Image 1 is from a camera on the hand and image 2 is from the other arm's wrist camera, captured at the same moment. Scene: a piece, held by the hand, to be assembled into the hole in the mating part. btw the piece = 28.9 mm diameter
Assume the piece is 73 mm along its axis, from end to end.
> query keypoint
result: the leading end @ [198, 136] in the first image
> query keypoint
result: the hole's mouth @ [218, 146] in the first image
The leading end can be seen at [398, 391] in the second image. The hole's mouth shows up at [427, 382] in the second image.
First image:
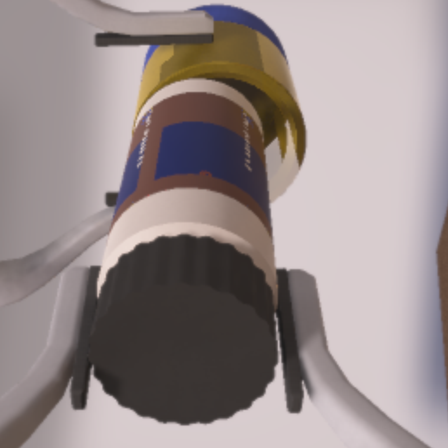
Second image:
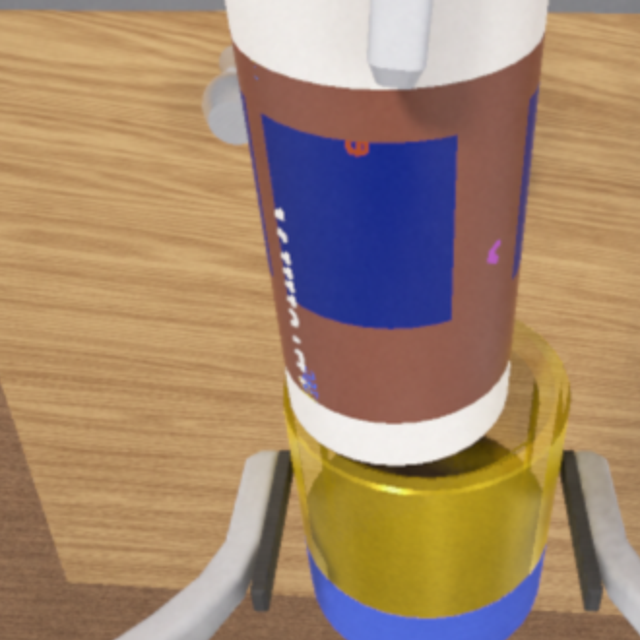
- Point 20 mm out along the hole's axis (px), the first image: [220, 189]
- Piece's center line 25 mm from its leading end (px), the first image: [194, 191]
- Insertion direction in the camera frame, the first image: [0.02, -0.55, 0.83]
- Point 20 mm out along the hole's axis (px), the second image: [427, 264]
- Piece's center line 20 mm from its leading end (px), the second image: [395, 271]
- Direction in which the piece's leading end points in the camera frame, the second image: [0.00, 0.69, 0.72]
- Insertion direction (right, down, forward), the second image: [0.00, 0.71, 0.70]
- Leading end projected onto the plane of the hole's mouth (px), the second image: [399, 405]
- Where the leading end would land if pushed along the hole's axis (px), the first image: [198, 131]

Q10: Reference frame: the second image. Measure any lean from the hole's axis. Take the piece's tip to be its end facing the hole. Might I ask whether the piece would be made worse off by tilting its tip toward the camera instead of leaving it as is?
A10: No

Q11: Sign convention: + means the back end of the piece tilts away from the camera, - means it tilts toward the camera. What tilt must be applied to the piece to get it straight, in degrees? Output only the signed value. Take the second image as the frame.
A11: +2

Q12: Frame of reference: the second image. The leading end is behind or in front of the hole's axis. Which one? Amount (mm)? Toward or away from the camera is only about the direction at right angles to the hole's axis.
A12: 5 mm in front

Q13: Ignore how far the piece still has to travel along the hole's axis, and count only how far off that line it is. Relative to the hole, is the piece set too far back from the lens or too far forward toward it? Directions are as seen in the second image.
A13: Too far forward toward the lens, 5 mm.
